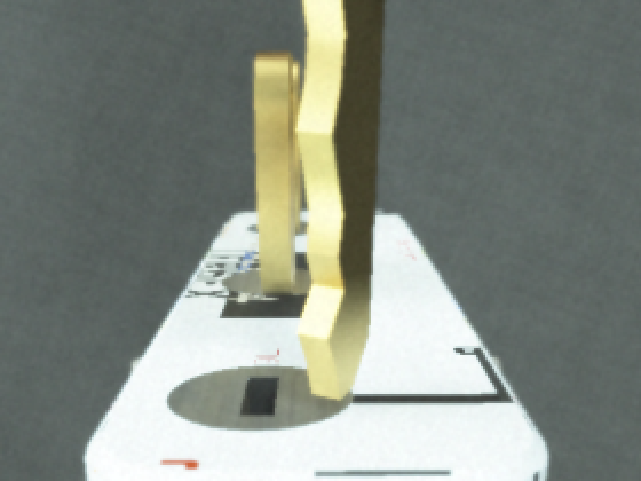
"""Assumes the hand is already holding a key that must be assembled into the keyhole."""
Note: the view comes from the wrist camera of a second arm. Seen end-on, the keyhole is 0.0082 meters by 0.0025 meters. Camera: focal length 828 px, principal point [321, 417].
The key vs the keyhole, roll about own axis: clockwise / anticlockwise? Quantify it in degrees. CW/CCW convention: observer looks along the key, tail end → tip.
clockwise, 25°
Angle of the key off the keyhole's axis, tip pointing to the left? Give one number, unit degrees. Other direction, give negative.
1
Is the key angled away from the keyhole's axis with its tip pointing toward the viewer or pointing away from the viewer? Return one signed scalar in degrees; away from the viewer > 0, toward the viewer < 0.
6
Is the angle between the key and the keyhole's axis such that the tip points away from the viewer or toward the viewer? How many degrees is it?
away, 6°
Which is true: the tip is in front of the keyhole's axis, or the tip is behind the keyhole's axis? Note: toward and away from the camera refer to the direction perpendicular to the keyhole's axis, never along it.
in front
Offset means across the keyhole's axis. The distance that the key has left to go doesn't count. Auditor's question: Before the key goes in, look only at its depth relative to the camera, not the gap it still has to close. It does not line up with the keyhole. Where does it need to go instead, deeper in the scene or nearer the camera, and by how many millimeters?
Deeper in the scene, 3 mm
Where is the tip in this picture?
[333, 390]
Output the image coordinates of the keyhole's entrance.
[260, 395]
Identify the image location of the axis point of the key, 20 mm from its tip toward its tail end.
[340, 90]
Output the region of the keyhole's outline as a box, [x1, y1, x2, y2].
[239, 377, 279, 416]
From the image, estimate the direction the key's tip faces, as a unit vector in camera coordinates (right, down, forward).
[-0.02, 0.88, 0.47]
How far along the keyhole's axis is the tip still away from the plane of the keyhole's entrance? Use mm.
1 mm
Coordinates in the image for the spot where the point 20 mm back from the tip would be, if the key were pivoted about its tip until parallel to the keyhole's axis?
[334, 87]
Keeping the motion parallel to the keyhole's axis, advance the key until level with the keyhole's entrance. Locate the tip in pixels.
[332, 408]
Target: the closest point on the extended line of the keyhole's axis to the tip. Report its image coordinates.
[259, 377]
